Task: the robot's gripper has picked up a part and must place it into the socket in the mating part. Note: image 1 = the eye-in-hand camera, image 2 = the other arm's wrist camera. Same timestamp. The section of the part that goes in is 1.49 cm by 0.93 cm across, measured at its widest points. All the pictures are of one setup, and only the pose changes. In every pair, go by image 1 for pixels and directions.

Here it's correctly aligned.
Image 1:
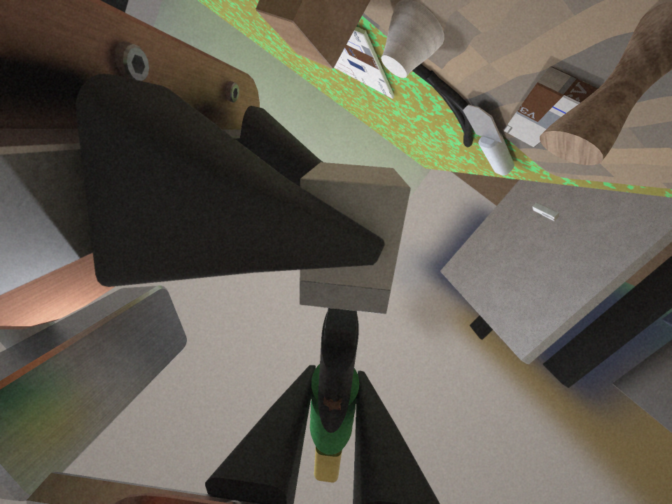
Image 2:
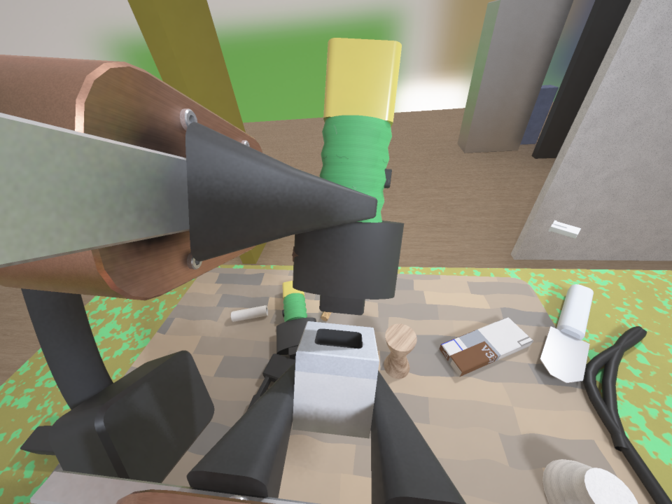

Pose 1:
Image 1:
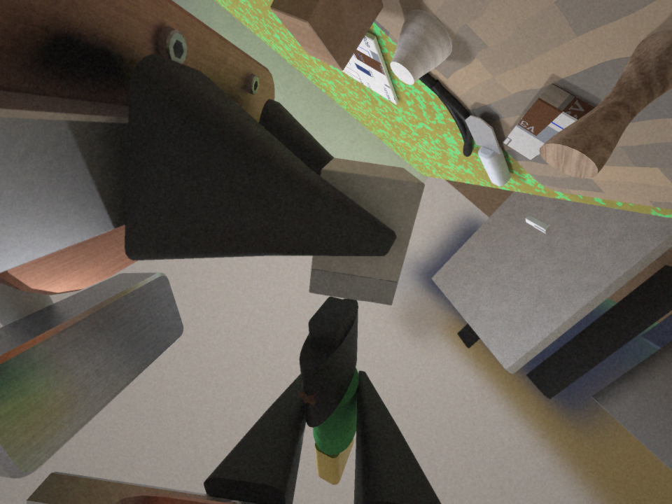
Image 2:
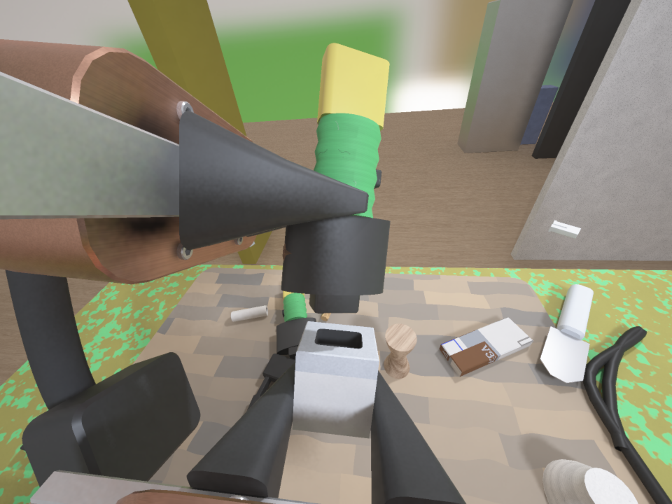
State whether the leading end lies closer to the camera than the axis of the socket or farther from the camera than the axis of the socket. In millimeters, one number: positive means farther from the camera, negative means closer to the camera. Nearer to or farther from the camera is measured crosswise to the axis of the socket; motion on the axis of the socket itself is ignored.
-2.9
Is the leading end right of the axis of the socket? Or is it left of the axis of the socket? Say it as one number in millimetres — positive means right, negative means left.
-3.9
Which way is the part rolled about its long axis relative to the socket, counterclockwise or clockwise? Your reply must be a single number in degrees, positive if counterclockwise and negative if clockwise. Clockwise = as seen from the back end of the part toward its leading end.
20

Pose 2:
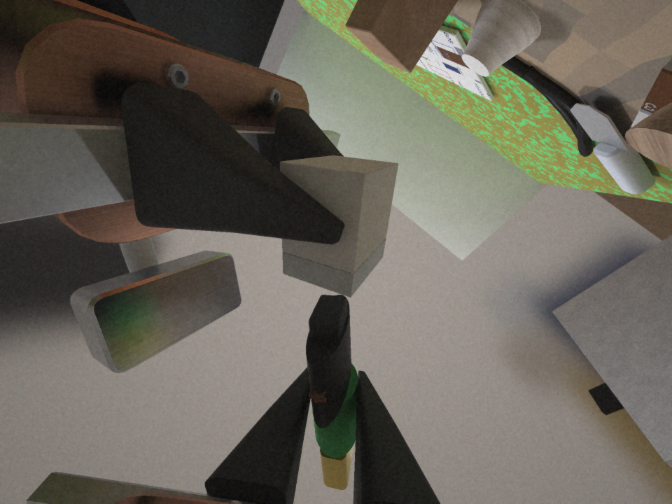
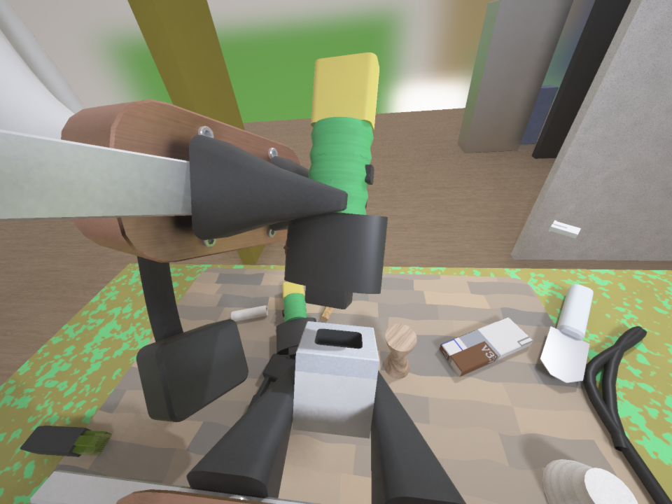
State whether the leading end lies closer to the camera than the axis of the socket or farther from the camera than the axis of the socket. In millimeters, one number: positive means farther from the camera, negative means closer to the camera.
-4.4
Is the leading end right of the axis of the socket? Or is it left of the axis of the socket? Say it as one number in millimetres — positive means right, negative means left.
-1.6
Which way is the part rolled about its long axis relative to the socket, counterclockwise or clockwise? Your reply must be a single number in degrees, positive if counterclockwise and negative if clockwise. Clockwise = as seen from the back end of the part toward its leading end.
-15
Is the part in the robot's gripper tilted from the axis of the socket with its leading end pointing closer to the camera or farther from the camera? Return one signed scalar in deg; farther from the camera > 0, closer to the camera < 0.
3

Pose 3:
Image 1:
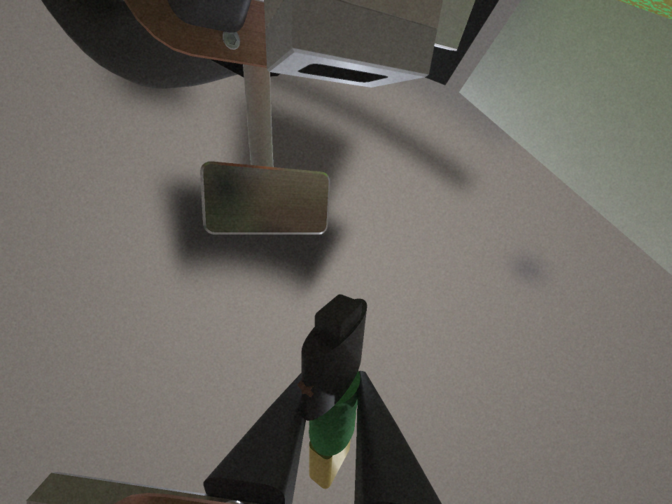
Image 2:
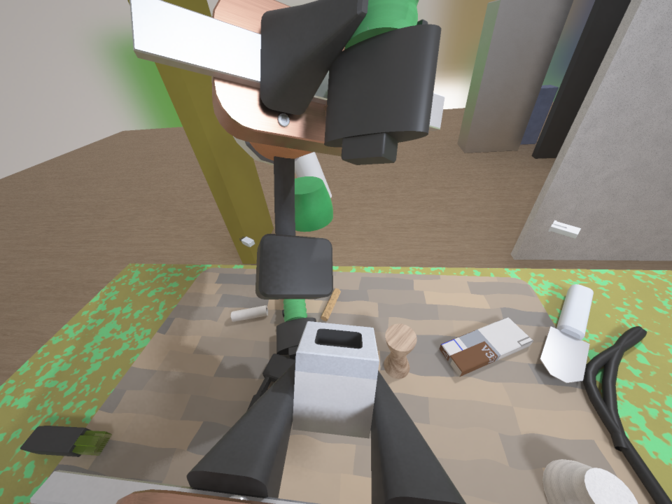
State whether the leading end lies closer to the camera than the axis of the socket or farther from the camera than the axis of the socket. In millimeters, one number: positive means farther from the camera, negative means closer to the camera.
1.7
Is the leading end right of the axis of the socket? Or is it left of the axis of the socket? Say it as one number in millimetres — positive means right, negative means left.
3.8
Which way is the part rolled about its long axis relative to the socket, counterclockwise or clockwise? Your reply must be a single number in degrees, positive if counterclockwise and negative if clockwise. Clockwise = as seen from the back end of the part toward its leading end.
-34
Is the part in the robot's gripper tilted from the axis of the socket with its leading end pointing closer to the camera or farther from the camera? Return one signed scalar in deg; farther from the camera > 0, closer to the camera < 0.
3

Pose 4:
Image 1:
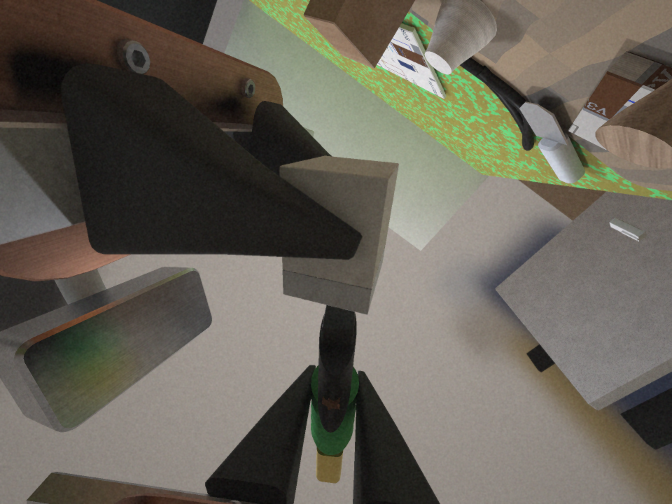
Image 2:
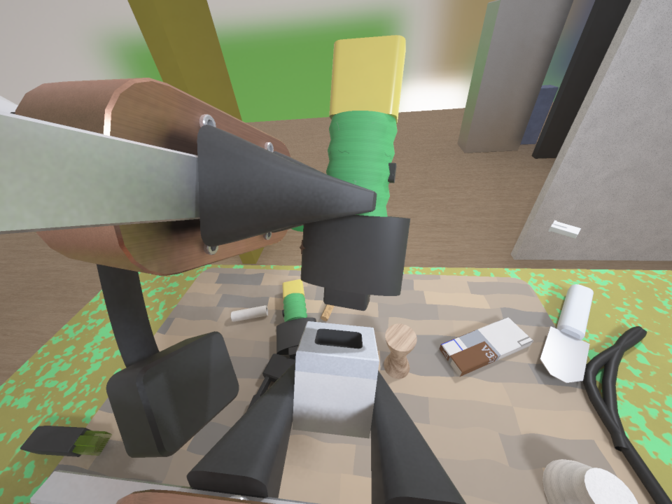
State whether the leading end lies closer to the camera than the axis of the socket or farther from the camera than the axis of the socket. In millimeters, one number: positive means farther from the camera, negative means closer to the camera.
1.4
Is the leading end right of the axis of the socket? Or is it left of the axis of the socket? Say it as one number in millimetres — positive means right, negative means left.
1.1
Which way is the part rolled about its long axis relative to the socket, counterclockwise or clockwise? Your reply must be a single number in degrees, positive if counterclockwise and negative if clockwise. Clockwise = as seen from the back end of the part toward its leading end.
-12
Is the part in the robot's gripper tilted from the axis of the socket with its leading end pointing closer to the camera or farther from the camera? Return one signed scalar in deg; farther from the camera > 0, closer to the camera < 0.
0
